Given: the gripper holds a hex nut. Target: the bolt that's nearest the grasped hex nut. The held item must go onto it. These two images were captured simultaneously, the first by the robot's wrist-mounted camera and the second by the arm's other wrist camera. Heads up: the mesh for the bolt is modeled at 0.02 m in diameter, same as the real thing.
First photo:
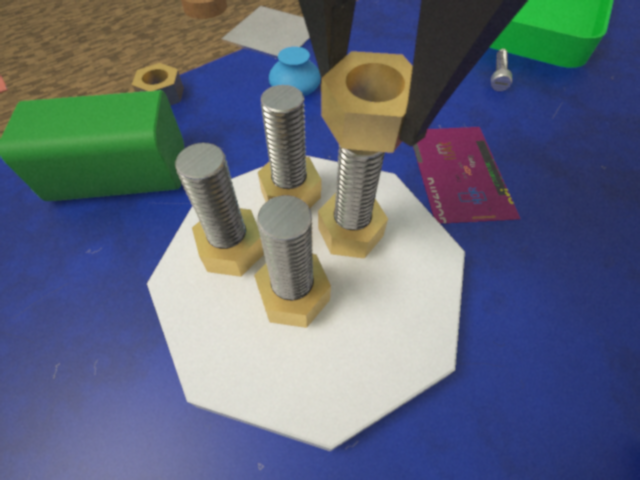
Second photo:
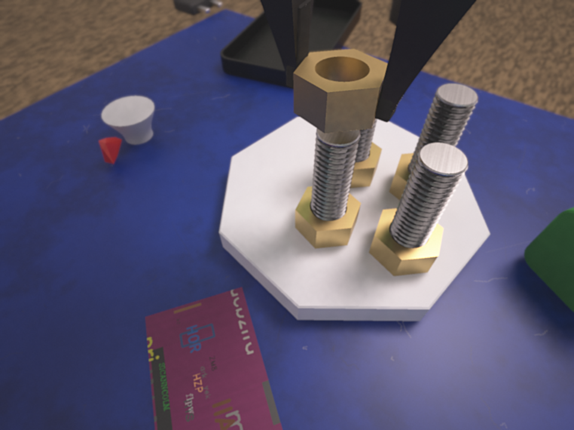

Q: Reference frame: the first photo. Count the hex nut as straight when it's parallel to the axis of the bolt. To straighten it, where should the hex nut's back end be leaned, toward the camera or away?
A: It should be leaned away from the camera.
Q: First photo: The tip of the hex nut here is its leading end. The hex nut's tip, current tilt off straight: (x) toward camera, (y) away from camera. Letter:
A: y
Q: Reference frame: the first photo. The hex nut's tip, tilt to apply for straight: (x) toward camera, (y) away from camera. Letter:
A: x
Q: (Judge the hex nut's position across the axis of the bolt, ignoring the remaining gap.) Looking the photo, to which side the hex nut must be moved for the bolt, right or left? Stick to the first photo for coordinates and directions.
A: Left
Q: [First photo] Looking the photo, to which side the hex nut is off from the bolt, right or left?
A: Right
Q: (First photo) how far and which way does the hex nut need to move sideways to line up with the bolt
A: 1.2 mm left
